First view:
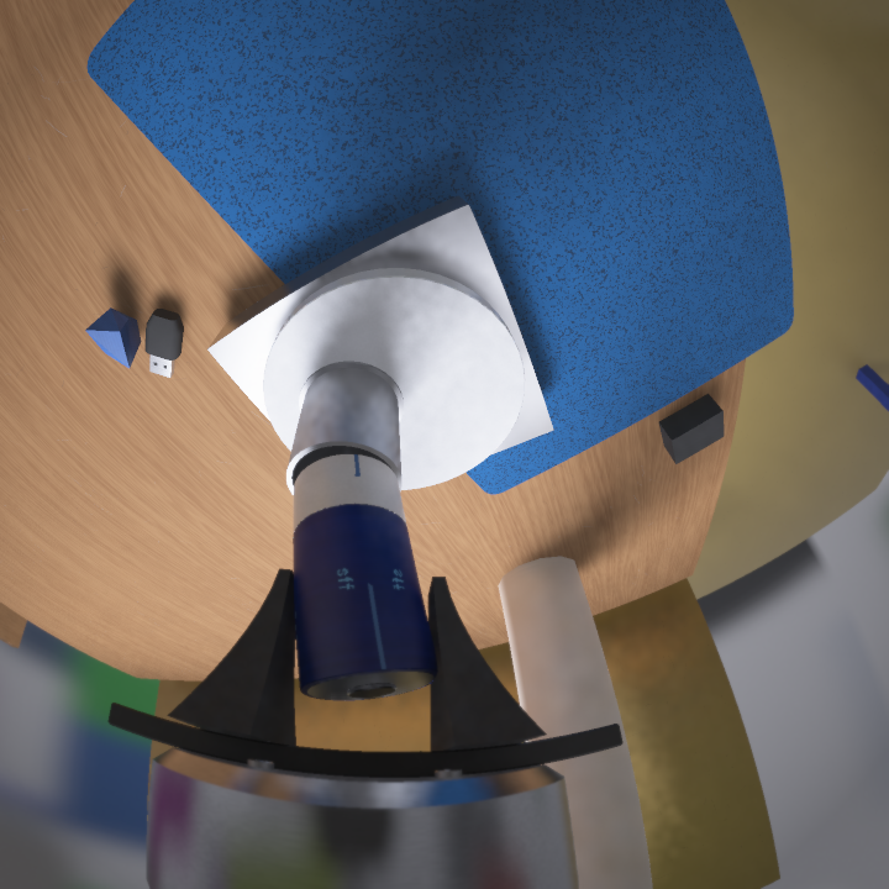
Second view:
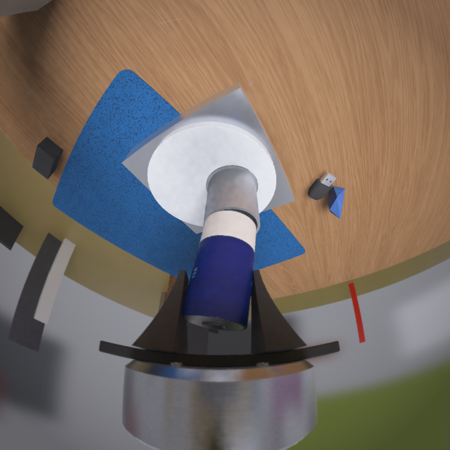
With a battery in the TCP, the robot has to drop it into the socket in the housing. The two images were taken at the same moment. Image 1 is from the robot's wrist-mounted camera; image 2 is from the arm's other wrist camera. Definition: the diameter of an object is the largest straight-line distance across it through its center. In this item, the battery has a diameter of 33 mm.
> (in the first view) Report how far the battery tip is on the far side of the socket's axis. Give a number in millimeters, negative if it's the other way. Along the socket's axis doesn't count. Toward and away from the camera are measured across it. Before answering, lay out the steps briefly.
The first view: tip at (346, 490), socket at (343, 484)
The second view: tip at (230, 228), socket at (231, 226)
Let g be the gap along the axis, d the offset away from the first view's camera, and s the offset to the right in the first view
s ≈ 0.9 mm
In the first view it looks 1.9 mm out along the axis: 0.76 g + 0.65 d = 1.9
In the second view it looks 1.0 mm out along the axis: 0.78 g - 0.62 d - 0.09 s = 1.0
Solving: g = 1.9 mm, d = 0.7 mm
Final answer: +0.7
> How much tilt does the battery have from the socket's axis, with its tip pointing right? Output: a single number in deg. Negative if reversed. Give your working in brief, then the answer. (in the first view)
Tip at (346, 490)
50 mm back along its center line: (364, 645)
If it were straight, that would be at (339, 646)
The difference has a component of 24.7 px right
At about 4.12 px/mm, that's 24.7 / 4.12 = 6.0 mm
Its rear end leans asin(6.0 / 50) = 7° that way, so its tip points left
Final answer: -7
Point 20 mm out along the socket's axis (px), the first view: (340, 537)
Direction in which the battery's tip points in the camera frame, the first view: [-0.22, -0.67, 0.71]
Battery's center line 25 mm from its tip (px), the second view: (224, 262)
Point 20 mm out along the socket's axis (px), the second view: (231, 253)
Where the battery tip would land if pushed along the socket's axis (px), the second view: (230, 225)
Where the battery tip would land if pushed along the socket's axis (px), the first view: (346, 485)
